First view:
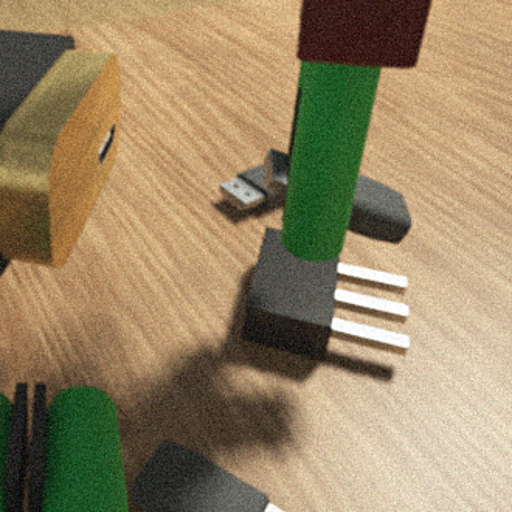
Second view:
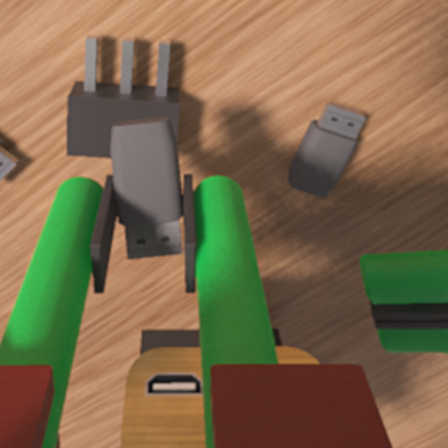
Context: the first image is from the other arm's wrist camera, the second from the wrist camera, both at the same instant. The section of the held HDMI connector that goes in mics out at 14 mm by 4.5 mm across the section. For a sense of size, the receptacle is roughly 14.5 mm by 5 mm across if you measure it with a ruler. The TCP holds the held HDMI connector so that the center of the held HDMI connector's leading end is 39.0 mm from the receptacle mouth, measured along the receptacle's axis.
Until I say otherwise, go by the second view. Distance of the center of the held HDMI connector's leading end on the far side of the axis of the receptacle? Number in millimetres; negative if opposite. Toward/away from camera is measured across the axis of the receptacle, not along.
4.2
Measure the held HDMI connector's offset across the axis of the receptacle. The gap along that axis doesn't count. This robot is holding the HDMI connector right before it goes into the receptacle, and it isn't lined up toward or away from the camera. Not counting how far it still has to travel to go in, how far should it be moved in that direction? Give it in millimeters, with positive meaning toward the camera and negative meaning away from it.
+4.2 mm
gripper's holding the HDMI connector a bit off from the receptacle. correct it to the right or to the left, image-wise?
to the right
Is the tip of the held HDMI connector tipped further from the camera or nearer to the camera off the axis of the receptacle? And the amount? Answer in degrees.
Nearer, 19 degrees
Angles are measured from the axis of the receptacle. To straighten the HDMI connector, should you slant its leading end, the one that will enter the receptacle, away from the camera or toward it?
away
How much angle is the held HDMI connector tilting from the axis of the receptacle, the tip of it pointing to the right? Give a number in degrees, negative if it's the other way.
5
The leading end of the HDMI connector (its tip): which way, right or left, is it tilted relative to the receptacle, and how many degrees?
Right, 5°
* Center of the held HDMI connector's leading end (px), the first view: [267, 169]
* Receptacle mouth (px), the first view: [107, 144]
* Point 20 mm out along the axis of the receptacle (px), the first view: [186, 154]
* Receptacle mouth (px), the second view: [174, 384]
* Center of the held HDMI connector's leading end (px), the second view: [155, 253]
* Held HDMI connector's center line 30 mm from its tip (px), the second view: [143, 136]
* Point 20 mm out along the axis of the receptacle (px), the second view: [173, 326]
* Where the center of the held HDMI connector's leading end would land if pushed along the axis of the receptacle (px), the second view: [157, 369]
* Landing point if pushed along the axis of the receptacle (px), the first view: [111, 149]
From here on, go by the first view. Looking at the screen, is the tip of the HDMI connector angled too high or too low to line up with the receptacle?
Too high
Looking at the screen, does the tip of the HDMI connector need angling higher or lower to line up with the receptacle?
Lower
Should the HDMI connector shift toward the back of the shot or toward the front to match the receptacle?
Toward the front
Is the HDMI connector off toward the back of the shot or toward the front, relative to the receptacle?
Toward the back
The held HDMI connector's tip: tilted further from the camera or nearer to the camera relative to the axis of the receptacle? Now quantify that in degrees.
Nearer, 16 degrees
